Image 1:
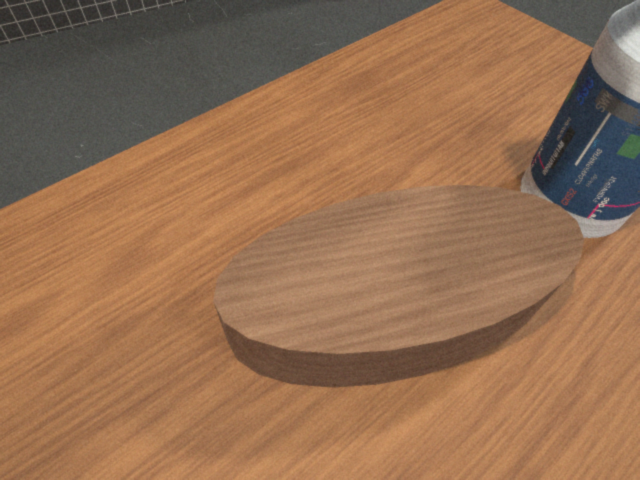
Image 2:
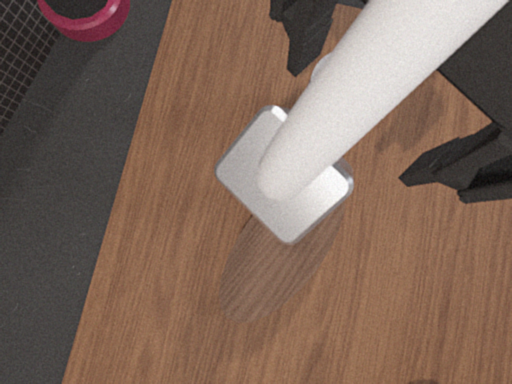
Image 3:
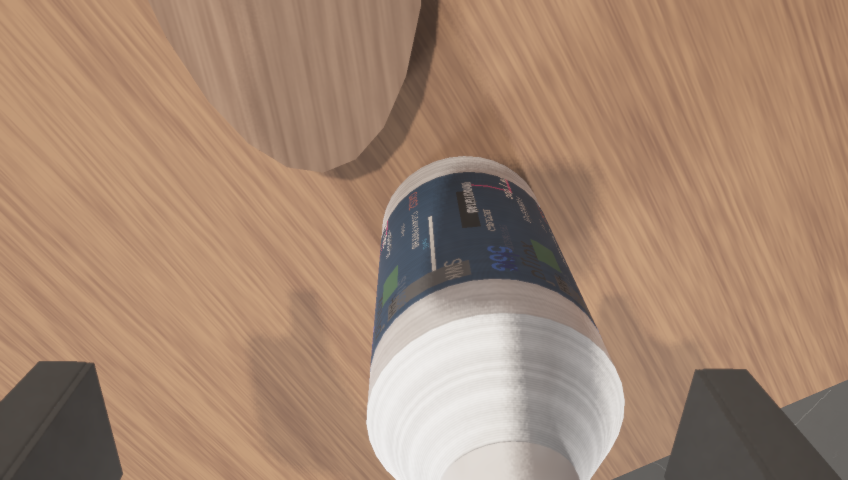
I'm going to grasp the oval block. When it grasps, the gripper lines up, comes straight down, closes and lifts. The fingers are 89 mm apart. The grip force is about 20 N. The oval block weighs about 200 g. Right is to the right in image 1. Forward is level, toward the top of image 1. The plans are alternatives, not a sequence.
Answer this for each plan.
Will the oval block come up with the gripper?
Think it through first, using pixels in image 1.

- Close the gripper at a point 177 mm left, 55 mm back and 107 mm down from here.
Open fingertips: [186, 221] and [173, 410]
Their height above the table: 18 mm
Way in: clear.
Between the pads: nothing. They close 6 mm to the side of it.
Answer: No.

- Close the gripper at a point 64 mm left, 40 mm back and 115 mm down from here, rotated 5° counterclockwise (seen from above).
Open fingertips: [404, 212] and [471, 379]
Their height above the table: 10 mm
Way in: clear.
The fingers overlap it by 28 mm from their tips.
Width at the pads: 71 mm
Once gripped, the pads press on it head-on.
Weight: about 200 g
Center of mass: [400, 281], 18 mm horizontally from the middle of where it's gripped
The pads can hold that.
Answer: Yes.

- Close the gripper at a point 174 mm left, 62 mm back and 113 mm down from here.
Open fingertips: [191, 240] and [181, 435]
Their height above the table: 12 mm
Way in: clear.
Between the pads: nothing. They close 4 mm to the side of it.
Answer: No.
